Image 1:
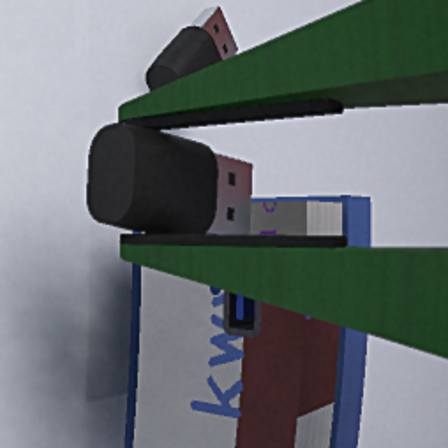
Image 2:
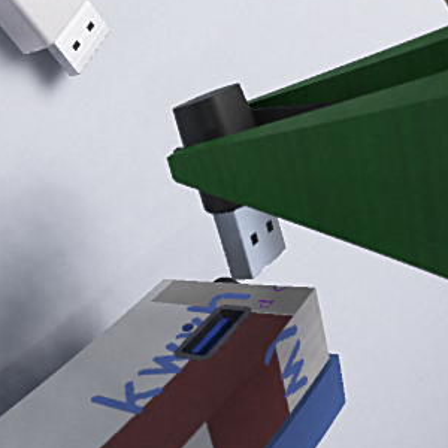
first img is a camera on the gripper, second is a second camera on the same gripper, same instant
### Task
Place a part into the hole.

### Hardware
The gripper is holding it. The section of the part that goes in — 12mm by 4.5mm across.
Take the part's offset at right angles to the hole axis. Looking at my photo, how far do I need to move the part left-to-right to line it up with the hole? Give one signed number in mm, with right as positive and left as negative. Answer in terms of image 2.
-11 mm

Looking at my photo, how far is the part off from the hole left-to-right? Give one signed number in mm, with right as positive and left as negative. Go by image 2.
+11 mm

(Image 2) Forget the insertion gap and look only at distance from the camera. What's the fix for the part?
Move it toward the camera.

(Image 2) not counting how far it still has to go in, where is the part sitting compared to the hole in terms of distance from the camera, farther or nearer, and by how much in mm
farther, 10 mm

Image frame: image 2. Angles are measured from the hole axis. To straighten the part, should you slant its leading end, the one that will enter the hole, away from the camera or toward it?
away
